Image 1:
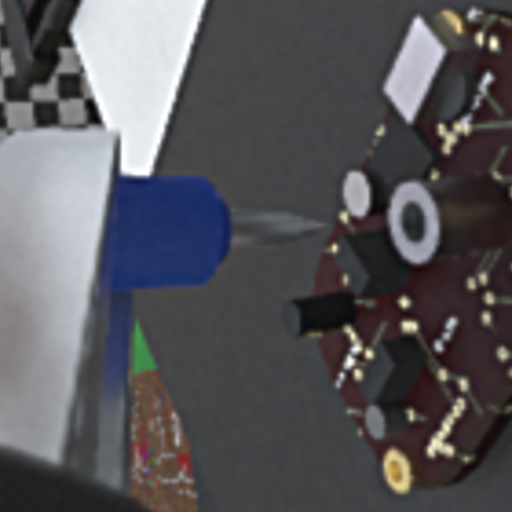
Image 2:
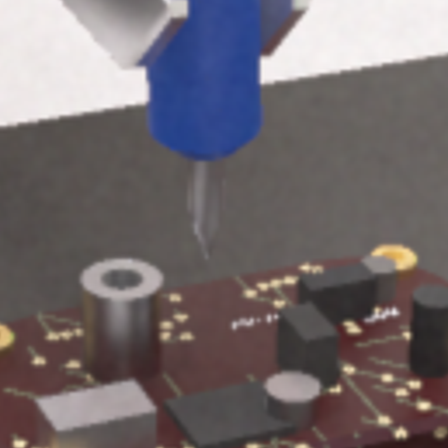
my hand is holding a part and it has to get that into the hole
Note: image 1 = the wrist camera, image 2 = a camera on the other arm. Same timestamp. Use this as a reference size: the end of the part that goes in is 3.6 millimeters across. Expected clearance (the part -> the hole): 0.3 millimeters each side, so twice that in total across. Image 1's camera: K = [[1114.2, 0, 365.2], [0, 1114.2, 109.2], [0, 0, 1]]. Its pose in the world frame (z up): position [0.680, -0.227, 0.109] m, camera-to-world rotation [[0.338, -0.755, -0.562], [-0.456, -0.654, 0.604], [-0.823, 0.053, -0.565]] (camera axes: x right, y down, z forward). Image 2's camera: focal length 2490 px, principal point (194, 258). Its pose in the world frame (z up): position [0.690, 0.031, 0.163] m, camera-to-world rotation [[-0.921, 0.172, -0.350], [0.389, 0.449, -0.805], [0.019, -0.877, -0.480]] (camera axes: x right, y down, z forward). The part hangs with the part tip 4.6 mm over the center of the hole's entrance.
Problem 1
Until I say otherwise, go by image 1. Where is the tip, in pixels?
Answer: (325, 226)

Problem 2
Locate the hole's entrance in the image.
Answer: (413, 222)

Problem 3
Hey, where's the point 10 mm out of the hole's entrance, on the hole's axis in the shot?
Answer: (328, 234)

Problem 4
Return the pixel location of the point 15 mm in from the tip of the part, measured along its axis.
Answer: (194, 230)

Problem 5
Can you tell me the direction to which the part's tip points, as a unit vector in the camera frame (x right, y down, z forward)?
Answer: [0.82, 0.04, 0.57]

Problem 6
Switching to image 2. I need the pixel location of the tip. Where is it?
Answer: (207, 255)

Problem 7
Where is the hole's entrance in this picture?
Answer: (122, 279)

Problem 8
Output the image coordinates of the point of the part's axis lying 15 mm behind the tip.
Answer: (204, 120)

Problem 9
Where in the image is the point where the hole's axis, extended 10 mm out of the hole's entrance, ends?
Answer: (122, 188)

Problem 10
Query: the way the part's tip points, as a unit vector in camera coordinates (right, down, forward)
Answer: [0.02, 0.84, 0.55]

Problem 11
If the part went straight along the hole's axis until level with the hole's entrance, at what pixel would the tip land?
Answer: (206, 297)

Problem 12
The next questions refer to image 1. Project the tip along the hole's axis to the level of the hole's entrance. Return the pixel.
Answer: (362, 221)

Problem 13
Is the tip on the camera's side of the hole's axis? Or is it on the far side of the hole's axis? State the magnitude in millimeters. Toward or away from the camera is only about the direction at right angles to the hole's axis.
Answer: 9.0 mm to the far side

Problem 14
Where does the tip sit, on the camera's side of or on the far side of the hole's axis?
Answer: far side

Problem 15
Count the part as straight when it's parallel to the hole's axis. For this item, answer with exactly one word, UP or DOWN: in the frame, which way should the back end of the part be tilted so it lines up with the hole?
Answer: DOWN

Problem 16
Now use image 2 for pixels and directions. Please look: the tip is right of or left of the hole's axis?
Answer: right

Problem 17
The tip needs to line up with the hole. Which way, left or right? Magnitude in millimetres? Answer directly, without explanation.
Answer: 8.4 mm left
